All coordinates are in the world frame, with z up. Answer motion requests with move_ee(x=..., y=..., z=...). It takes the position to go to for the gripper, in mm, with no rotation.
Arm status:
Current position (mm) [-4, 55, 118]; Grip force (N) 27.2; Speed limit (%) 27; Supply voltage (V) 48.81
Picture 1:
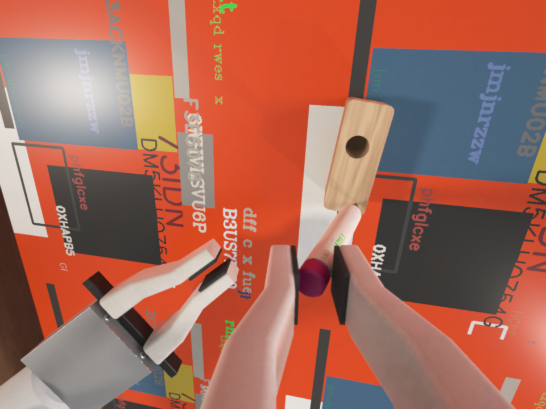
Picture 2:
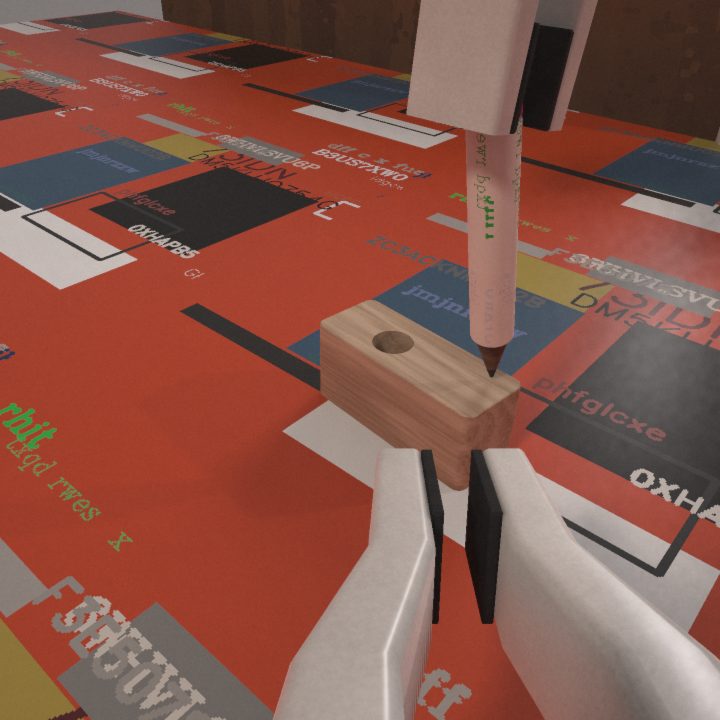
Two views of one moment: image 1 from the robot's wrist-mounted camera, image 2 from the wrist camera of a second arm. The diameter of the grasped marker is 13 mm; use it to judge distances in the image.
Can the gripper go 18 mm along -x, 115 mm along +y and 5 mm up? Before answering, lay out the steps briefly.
Now at [-4, 55, 118]
Move by [-18, 115, 5]
x: -4 - 18 = -22
y: 55 + 115 = 170
z: 118 + 5 = 123
So: move_ee(x=-22, y=170, z=123)
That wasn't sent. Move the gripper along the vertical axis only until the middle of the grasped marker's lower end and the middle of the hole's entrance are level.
move_ee(x=-4, y=55, z=117)
